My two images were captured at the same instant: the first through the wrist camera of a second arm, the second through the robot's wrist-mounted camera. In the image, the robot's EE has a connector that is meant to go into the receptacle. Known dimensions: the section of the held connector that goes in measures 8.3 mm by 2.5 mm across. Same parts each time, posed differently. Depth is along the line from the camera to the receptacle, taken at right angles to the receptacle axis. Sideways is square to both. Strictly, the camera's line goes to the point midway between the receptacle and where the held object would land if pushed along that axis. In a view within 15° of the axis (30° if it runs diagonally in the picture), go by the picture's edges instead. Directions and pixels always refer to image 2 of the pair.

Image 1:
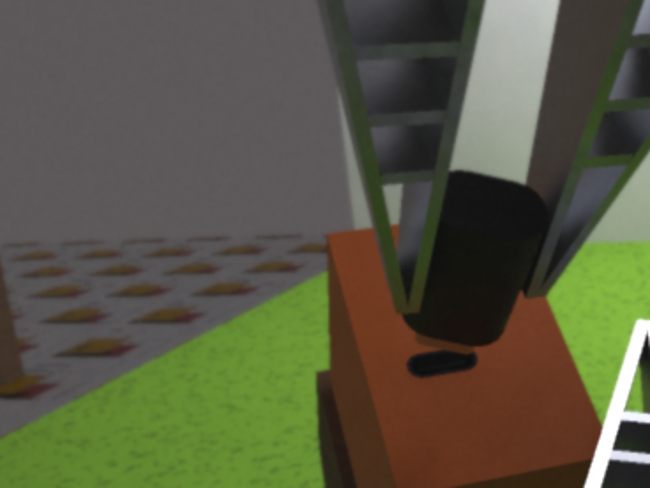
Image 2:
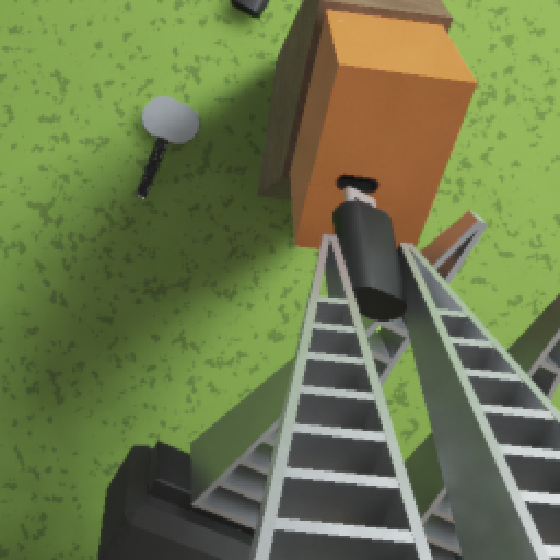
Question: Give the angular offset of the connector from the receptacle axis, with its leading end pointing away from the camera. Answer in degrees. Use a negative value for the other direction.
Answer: -11
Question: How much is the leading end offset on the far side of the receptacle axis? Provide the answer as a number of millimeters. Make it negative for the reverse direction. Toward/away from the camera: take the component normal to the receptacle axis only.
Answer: +0.2
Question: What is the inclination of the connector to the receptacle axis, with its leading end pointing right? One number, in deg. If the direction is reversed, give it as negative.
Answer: +2
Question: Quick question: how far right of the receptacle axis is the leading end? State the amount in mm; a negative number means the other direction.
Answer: -0.2
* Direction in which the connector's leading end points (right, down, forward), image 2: [0.07, -0.72, 0.69]
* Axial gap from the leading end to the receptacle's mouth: 4.6 mm

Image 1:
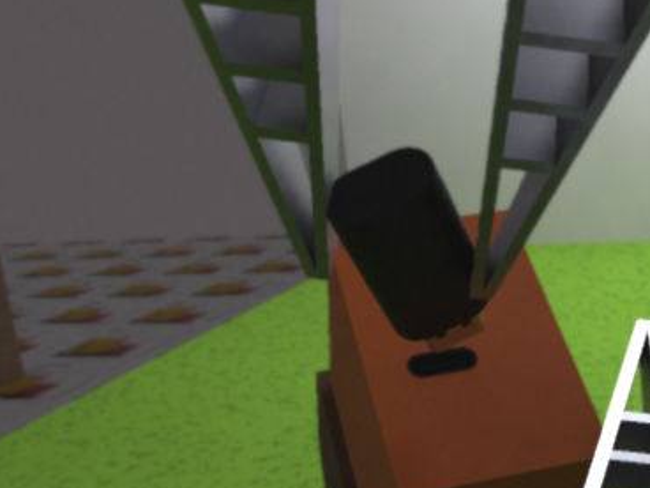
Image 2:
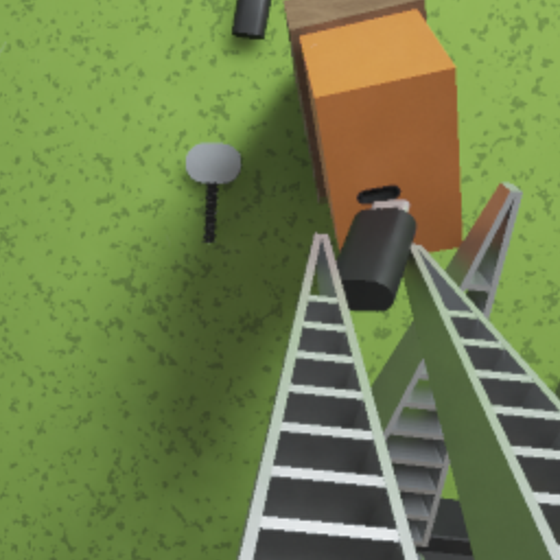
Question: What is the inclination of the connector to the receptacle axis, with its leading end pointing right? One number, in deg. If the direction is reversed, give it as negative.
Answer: +21
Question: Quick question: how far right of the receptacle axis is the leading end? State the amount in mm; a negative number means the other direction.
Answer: +1.9
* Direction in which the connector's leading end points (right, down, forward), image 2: [0.40, -0.61, 0.69]
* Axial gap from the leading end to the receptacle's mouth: 4.9 mm

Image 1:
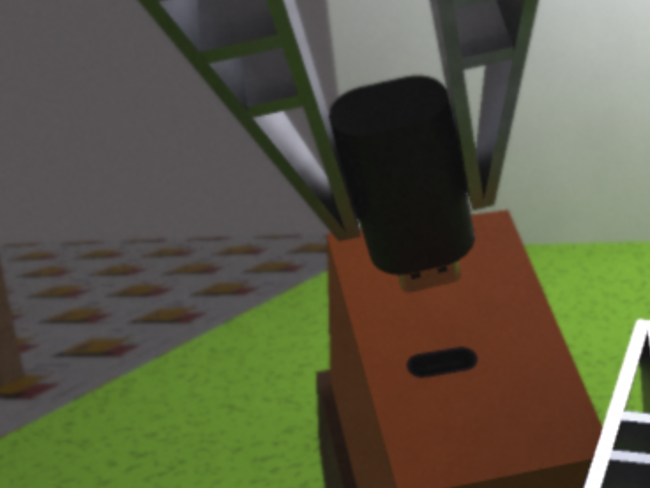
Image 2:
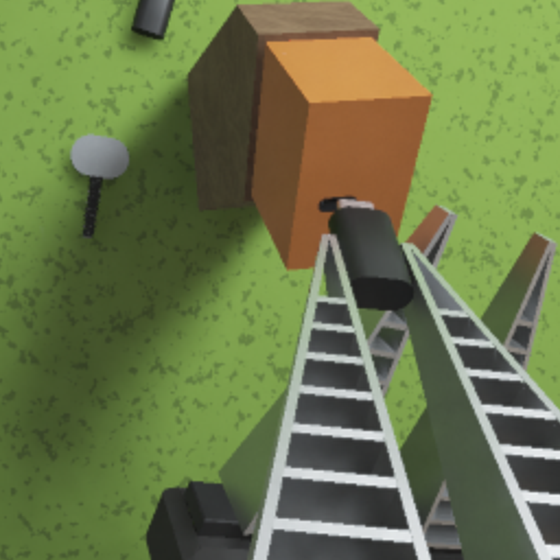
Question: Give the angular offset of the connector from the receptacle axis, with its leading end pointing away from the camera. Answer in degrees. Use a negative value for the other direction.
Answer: +7
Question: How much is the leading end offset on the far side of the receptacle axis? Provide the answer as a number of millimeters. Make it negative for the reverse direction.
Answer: -5.5
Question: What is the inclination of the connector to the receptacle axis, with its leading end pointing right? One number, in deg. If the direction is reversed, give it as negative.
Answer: +10
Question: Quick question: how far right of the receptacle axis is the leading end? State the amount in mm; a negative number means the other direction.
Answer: +3.2
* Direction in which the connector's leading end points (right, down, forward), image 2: [0.04, -0.59, 0.81]
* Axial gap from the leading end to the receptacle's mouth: 9.8 mm

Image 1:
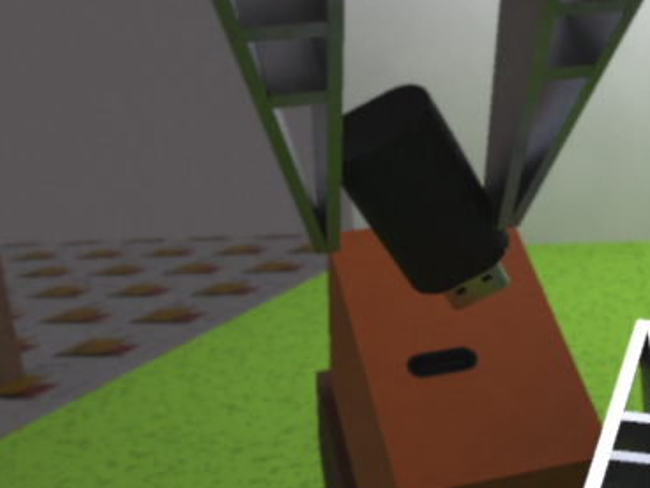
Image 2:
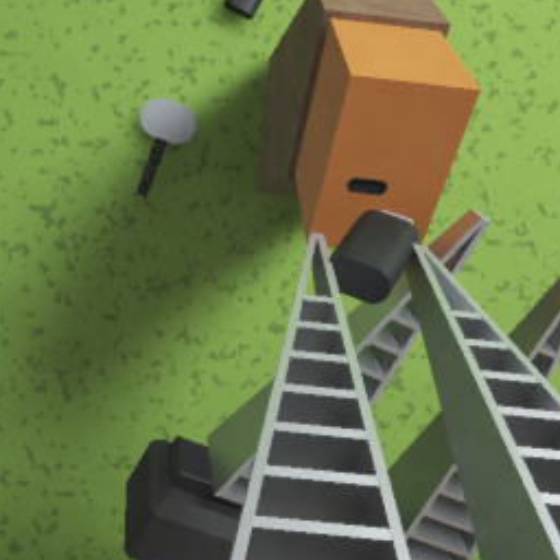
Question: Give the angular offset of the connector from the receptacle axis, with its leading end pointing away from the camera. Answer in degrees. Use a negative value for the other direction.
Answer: +19
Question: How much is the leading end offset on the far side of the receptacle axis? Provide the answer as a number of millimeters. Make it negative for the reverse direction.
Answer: +2.0
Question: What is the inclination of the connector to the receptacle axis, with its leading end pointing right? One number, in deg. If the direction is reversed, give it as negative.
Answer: +20
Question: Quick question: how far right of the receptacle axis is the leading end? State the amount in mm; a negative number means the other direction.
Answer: +3.9
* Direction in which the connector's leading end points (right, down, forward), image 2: [0.48, -0.40, 0.78]
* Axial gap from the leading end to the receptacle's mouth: 13.0 mm
